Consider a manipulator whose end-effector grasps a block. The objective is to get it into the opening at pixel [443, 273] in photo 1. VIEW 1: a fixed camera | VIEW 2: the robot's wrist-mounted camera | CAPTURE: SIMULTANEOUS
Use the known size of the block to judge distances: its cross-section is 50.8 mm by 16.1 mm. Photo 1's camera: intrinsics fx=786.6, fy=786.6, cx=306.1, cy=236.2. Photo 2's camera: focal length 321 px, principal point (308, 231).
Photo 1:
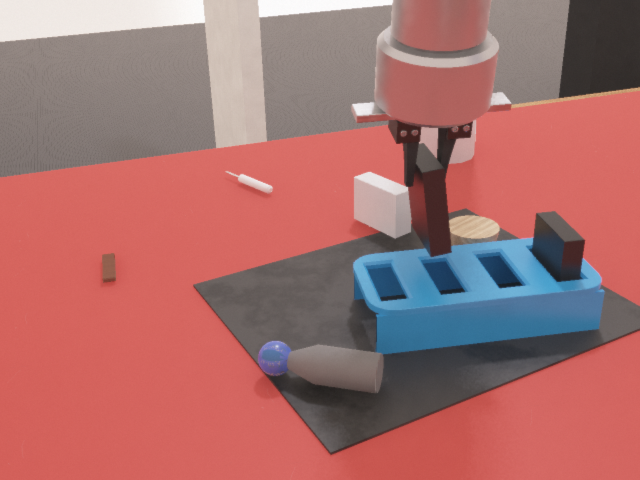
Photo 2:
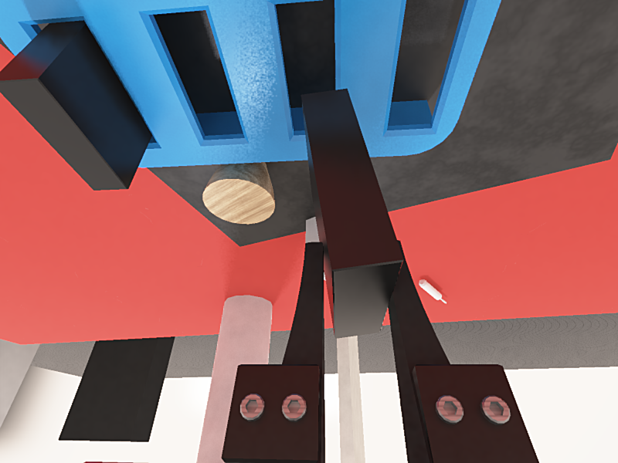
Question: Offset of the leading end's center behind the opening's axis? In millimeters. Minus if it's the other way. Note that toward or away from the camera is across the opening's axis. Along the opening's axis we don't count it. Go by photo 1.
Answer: 14
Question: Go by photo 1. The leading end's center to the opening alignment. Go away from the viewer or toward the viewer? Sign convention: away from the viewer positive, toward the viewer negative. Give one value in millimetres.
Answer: -14
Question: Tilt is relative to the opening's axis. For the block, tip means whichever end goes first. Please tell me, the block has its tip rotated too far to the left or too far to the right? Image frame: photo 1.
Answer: Too far to the right.
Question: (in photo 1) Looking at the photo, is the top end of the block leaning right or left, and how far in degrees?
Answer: Left, 7.0°
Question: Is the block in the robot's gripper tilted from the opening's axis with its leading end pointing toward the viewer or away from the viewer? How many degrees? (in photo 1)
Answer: Away, 3.0°
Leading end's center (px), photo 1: (431, 239)
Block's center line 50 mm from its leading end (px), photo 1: (425, 180)
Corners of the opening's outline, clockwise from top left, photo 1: (420, 257), (445, 255), (469, 290), (441, 293)
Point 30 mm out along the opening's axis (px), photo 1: (445, 238)
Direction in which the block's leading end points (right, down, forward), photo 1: [0.16, 0.87, 0.47]
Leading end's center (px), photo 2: (326, 148)
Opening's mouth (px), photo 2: (310, 82)
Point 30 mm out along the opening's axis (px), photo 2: (309, 130)
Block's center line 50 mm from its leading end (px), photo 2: (349, 252)
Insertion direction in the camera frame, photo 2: [0.02, -0.83, 0.56]
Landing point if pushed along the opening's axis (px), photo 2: (325, 115)
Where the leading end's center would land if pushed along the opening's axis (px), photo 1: (430, 264)
